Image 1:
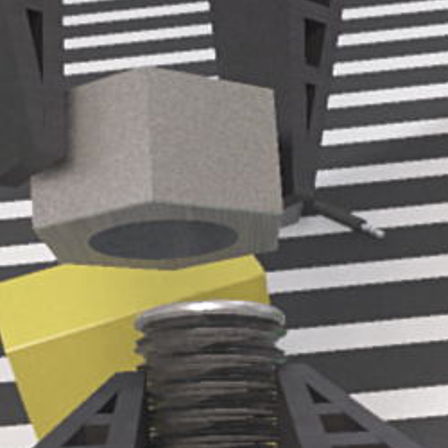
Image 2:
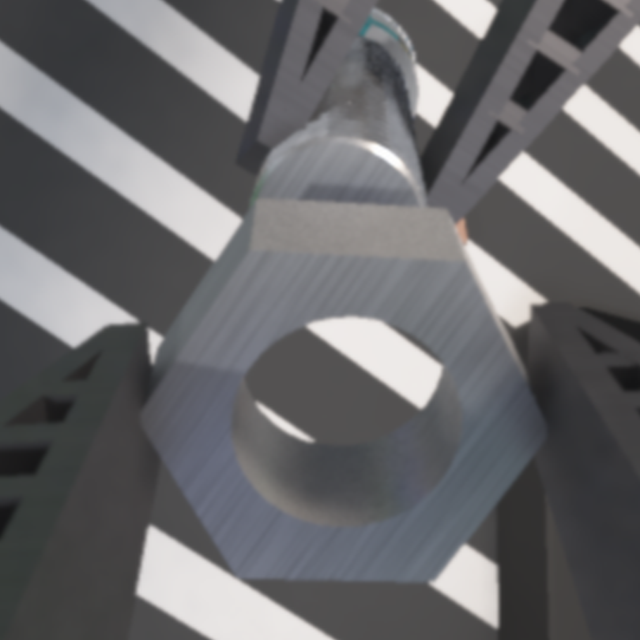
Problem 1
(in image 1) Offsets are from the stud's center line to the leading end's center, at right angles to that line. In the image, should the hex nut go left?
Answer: No
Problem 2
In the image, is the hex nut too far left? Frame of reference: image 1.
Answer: Yes
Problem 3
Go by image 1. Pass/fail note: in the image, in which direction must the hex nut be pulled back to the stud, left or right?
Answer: Right
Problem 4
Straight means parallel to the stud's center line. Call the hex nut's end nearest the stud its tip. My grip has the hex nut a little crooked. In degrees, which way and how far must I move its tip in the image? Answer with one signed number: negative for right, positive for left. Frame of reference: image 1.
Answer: 2°
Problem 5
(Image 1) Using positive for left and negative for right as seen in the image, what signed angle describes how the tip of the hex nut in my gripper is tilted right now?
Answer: -2°
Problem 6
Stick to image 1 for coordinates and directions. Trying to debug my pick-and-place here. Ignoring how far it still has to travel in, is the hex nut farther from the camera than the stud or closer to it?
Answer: Farther
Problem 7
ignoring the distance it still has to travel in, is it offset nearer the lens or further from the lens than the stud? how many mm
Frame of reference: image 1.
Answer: further from the lens, 9.9 mm
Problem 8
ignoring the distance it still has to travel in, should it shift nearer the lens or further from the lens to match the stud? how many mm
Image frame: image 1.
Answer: nearer the lens, 9.9 mm
